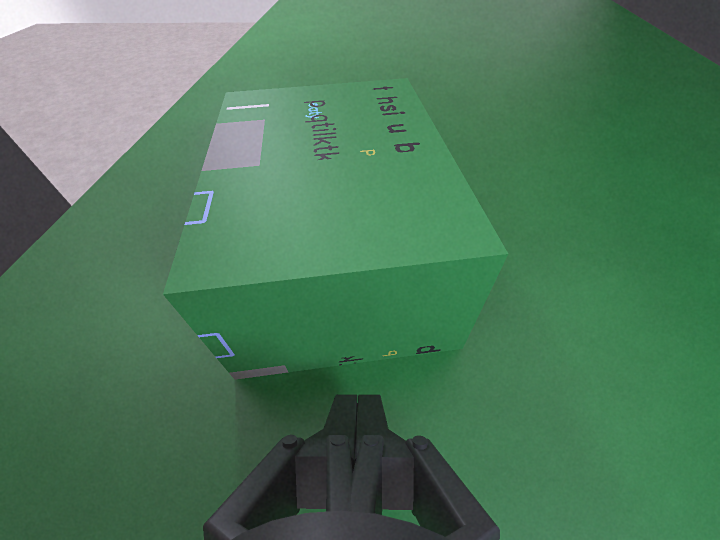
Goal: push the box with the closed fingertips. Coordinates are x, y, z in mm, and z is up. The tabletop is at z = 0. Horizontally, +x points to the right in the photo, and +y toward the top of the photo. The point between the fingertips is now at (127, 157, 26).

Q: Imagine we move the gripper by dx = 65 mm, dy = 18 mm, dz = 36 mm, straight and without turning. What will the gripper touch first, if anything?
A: Nothing

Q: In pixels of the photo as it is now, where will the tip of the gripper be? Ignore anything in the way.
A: (535, 330)
